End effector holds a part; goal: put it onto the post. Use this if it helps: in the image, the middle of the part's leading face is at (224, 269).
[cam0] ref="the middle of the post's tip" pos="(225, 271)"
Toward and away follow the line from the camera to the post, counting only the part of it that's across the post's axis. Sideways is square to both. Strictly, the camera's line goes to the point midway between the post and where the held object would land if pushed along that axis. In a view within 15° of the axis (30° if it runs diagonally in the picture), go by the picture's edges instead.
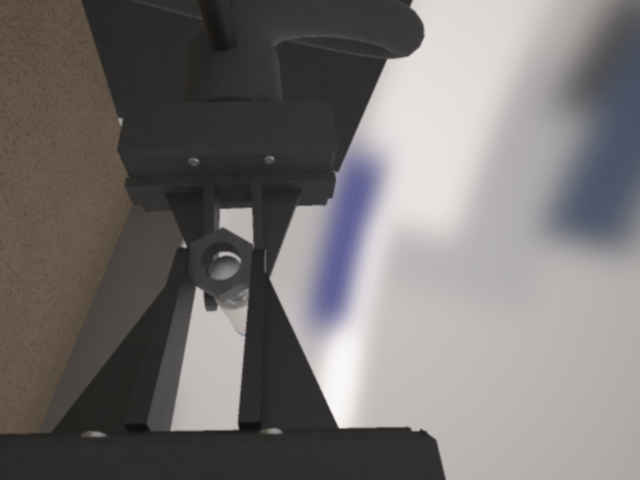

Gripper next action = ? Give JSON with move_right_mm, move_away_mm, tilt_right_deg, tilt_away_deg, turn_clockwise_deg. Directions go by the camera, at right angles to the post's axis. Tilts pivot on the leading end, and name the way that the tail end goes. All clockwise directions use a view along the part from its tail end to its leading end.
{"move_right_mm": 0.1, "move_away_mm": 0.0, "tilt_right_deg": 0, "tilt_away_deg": 0, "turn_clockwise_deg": 0}
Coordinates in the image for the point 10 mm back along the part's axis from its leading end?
(220, 260)
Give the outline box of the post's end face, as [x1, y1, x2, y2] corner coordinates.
[208, 255, 242, 288]
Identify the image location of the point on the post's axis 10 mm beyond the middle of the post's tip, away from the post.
(222, 263)
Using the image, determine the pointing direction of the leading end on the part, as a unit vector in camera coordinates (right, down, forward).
[-0.08, 0.32, 0.94]
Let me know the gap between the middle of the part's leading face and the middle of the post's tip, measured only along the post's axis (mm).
3 mm
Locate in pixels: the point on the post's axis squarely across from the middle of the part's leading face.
(224, 269)
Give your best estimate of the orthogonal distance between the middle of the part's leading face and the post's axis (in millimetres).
0 mm
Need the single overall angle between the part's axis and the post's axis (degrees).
0 degrees
